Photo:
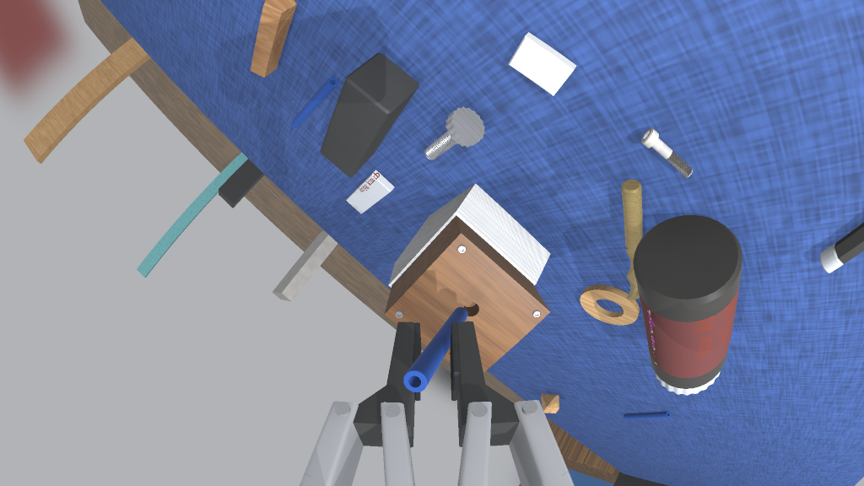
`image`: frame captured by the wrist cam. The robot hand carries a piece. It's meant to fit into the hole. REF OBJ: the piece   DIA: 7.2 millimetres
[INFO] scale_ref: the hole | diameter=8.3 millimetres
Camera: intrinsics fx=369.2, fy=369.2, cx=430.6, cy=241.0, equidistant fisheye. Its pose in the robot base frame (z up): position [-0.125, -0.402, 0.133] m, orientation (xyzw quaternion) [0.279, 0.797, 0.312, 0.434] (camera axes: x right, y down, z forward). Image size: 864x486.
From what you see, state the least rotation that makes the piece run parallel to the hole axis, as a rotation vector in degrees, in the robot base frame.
[-12, 0, -15]

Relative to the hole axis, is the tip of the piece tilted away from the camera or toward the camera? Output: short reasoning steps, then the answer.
Tip at [460, 314]
50 mm back along its center line: [438, 347]
If it were straight, that would be at [469, 375]
The difference has a component of 28.9 px toward the camera
At about 2.17 px/mm, that's 28.9 / 2.17 = 13.3 mm
Its tail end leans asin(13.3 / 50) = 15° that way, so its tip points away from the camera
Final answer: away

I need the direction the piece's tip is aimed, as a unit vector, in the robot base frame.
[0.72, 0.38, -0.58]

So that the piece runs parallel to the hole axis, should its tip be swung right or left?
left

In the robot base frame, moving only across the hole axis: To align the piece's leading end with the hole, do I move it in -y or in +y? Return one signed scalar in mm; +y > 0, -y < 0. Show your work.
Move right ≈ 5.6 mm, along [-0.54, 0.57, -0.61]
Move away from the camera ≈ 1.0 mm, along [0.32, 0.82, 0.48]
y: 5.6 × 0.57 + 1.0 × 0.82 = 4.0 mm
Final answer: 4.0
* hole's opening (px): [471, 309]
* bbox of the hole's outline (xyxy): [463, 302, 479, 316]
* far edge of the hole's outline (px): [472, 316]
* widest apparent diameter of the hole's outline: 16 px
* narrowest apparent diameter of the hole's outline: 14 px
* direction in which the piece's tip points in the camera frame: [0.24, -0.06, 0.97]
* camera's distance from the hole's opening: 18.8 cm
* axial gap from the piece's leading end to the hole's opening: 4.9 mm
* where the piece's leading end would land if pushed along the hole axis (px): [460, 309]
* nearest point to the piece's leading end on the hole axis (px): [472, 313]
